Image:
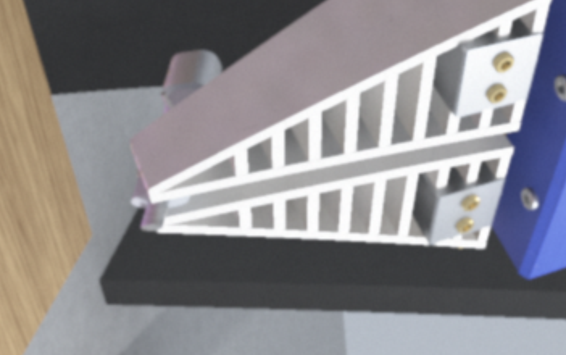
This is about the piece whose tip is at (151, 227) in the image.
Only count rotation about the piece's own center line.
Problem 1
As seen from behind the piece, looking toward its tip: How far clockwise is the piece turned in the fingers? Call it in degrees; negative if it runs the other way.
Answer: 15
